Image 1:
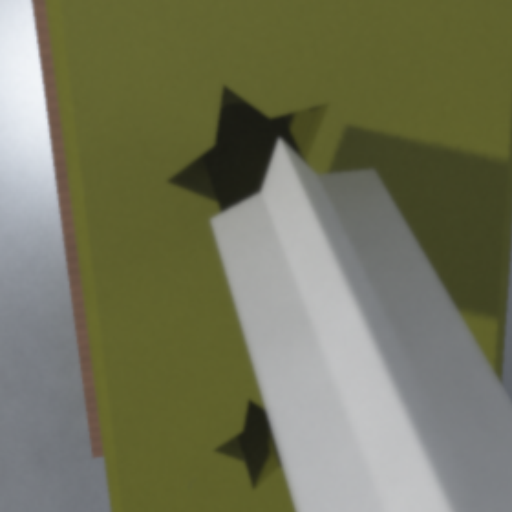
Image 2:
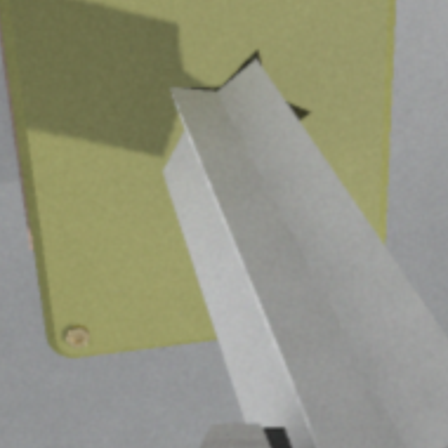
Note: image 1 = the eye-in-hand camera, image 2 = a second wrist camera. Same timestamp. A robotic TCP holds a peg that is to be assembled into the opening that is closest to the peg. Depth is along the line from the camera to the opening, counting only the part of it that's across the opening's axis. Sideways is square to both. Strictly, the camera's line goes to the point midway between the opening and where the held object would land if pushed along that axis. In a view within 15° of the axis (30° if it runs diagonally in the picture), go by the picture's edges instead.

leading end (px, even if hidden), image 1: (294, 215)
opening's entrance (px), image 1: (256, 168)
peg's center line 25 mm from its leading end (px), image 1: (333, 305)
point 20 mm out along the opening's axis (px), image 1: (281, 226)
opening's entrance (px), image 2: (236, 123)
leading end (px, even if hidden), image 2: (224, 127)
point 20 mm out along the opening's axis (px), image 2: (260, 172)
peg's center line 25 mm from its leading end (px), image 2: (255, 190)
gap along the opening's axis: 9.6 mm
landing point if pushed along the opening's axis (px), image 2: (214, 106)
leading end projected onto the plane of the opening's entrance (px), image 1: (282, 188)

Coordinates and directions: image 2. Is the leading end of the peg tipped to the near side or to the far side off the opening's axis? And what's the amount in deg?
far side, 1.4°

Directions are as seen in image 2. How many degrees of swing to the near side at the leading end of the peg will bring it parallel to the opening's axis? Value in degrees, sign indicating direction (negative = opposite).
1.4

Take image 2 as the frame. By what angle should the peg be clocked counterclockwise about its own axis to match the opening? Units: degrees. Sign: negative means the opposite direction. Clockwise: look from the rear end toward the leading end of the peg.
8.5

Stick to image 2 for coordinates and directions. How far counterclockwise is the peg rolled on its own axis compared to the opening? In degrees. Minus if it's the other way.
-8.5

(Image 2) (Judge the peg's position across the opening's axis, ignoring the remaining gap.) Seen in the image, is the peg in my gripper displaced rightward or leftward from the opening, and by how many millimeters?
Leftward, 1.8 mm

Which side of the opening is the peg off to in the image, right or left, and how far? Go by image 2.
Left, 1.8 mm

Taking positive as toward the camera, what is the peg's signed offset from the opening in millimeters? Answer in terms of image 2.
+4.1 mm

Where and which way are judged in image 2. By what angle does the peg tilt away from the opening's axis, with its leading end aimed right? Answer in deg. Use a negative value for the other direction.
-0.7

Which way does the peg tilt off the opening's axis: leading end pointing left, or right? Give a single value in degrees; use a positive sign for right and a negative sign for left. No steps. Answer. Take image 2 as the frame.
-0.7

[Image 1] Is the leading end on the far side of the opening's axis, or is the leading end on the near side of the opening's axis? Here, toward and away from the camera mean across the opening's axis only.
far side

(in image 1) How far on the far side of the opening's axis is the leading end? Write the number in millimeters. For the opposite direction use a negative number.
4.0
